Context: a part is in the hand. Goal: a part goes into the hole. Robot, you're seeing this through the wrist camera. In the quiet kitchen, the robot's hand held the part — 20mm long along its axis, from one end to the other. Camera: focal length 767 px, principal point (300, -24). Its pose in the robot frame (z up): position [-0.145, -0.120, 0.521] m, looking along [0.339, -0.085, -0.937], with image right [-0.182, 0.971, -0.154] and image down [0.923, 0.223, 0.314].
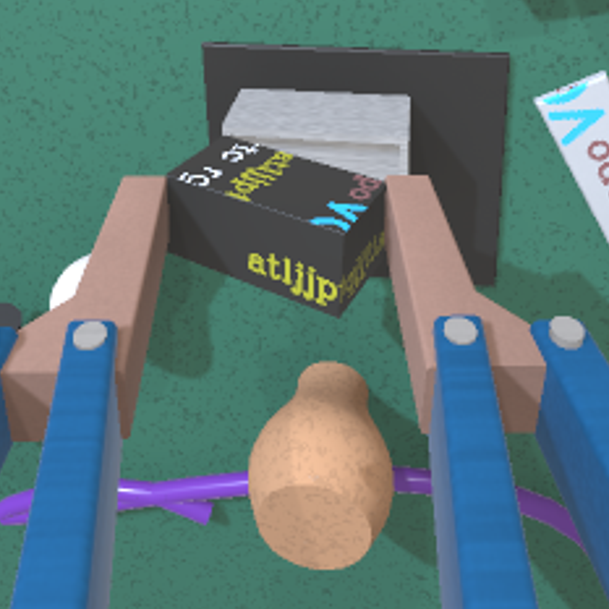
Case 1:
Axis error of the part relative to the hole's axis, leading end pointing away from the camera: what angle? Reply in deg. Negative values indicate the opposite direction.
1
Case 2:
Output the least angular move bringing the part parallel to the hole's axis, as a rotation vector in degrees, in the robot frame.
[-20, 2, 0]
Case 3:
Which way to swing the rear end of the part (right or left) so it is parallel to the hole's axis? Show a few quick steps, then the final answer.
Leading end at (300, 194)
20 mm back along its center line: (248, 243)
If it were straight, that would be at (283, 259)
The difference has a component of 38.3 px left
At about 5.62 px/mm, that's 38.3 / 5.62 = 6.8 mm
Its rear end leans asin(6.8 / 20) = 20° that way, so its leading end points right
So: Right
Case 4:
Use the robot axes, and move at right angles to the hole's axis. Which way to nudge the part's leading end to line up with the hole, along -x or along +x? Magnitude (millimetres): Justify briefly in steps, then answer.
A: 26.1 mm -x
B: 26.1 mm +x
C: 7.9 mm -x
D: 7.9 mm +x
Move right ≈ 1.8 mm, along [0.03, 1.00, 0.00]
Move farther from the camera ≈ 7.8 mm, along [1.00, -0.03, 0.00]
x: 1.8 × 0.03 + 7.8 × 1.0 = 7.9 mm
So: D
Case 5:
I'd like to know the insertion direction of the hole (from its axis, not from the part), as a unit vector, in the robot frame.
[0.00, 0.00, -1.00]
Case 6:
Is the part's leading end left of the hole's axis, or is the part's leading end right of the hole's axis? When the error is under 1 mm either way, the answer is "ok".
Left
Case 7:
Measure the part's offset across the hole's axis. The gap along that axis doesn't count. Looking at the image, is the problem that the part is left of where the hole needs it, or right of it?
It's left of it.
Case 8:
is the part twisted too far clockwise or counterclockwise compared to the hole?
clockwise
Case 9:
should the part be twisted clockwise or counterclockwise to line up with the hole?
counterclockwise
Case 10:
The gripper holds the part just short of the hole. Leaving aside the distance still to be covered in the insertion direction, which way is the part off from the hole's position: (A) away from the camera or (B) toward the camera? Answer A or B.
B
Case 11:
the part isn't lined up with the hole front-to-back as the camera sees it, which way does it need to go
back, away from the camera
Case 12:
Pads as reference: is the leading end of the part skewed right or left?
Right
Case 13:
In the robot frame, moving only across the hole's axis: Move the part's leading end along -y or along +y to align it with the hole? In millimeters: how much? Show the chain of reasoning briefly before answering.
Move right ≈ 1.8 mm, along [0.03, 1.00, 0.00]
Move farther from the camera ≈ 7.8 mm, along [1.00, -0.03, 0.00]
y: 1.8 × 1.0 + 7.8 × -0.03 = 1.6 mm
So: +y, 1.6 mm
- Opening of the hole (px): (314, 174)
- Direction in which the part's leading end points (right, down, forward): [0.47, -0.19, 0.86]
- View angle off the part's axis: 39°
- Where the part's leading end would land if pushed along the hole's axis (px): (314, 143)
